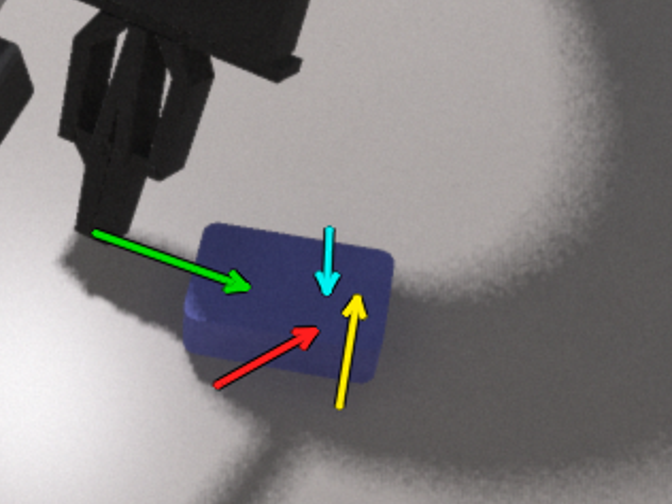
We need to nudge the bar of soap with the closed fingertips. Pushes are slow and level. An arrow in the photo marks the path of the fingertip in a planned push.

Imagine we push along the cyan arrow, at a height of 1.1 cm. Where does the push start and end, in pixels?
From (329, 229) to (326, 291)

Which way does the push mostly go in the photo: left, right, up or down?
down

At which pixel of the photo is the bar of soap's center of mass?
(288, 301)

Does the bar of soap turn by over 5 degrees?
Yes
